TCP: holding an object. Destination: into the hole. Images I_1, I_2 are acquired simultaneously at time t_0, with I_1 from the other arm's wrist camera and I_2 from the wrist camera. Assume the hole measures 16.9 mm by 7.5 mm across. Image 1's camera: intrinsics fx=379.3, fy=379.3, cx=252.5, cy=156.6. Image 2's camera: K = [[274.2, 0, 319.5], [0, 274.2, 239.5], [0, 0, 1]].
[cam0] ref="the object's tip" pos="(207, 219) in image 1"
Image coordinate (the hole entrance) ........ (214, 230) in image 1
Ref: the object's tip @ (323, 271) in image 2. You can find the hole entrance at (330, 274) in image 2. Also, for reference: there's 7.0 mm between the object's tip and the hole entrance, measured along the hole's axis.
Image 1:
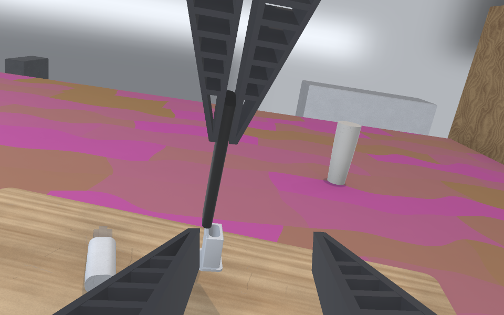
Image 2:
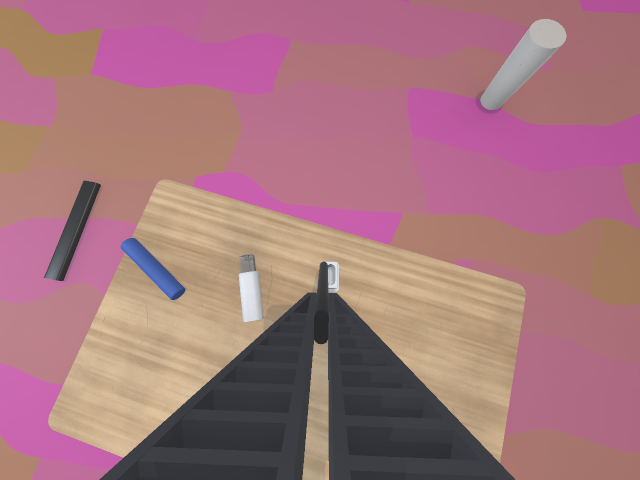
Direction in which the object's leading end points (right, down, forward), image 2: [0.02, -0.15, 0.99]
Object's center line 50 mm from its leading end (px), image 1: (217, 161)
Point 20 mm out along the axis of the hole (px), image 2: (331, 272)
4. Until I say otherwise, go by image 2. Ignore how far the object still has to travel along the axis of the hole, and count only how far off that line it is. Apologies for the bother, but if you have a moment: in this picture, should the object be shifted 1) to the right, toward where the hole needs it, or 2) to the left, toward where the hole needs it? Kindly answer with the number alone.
1
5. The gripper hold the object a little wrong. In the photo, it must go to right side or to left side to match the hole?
Right side
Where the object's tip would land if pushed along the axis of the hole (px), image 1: (205, 228)
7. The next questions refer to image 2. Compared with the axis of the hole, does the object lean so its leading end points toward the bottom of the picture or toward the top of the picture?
Up
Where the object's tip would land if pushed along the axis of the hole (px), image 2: (323, 272)
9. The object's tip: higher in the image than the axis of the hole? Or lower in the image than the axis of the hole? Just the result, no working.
Higher
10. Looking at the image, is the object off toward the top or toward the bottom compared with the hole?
It's off toward the top of the image.
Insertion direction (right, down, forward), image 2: [0.02, 0.21, 0.98]
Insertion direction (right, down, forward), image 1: [-0.16, 0.94, 0.30]
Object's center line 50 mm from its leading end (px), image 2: (322, 293)
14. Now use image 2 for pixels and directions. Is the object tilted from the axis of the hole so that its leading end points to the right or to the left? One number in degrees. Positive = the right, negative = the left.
+0.4
